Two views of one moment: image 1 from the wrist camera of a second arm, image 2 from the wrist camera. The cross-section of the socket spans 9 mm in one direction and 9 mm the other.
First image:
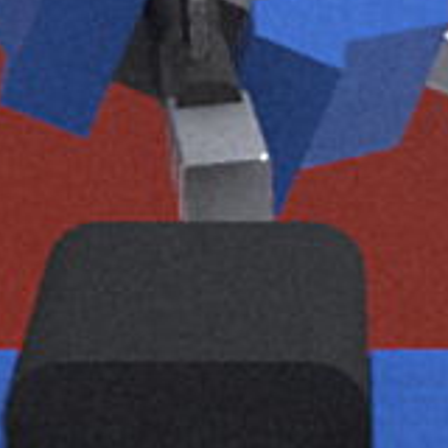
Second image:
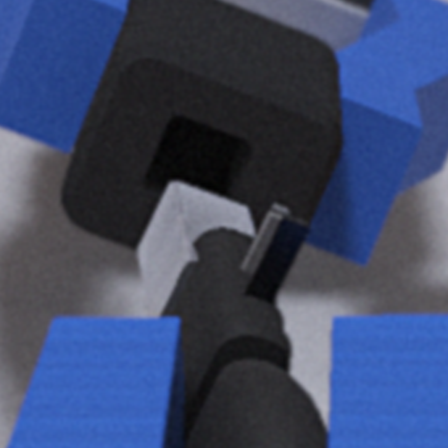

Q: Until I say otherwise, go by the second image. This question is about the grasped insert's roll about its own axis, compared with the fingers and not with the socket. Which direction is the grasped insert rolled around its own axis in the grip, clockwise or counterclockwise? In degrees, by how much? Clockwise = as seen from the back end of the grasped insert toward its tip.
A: clockwise, 27 degrees
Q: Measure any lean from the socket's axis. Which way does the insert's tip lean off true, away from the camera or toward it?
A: Toward
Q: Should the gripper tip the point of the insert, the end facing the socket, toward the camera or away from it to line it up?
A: Away from it
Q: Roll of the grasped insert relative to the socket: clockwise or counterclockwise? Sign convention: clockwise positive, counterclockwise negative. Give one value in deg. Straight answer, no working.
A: +3
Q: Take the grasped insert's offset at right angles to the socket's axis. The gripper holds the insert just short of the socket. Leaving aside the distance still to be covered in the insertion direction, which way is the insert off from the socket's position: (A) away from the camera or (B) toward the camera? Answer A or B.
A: B
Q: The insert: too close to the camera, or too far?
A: Too close
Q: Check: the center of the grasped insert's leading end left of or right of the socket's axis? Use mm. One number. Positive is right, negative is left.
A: +0.4
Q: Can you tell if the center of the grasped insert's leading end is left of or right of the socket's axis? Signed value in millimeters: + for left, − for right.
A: -0.4
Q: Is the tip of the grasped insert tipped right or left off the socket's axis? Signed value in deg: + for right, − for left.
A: -9
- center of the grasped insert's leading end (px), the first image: [228, 201]
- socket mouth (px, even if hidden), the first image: [215, 333]
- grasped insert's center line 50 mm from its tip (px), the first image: [176, 18]
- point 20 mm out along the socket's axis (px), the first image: [226, 229]
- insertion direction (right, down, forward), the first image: [0.00, 0.33, -0.94]
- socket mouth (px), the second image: [197, 167]
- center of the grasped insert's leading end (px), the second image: [193, 230]
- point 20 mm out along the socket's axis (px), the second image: [186, 245]
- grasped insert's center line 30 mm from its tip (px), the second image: [230, 398]
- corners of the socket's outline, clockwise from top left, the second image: [172, 111], [256, 144], [222, 222], [138, 190]
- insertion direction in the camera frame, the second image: [-0.03, -0.28, 0.96]
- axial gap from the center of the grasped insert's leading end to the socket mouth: 21.4 mm
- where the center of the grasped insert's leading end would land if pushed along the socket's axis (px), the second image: [204, 148]
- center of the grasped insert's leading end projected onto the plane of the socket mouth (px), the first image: [216, 309]
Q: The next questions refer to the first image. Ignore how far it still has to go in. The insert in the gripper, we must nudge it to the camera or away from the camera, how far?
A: Away from the camera, 2.1 mm.
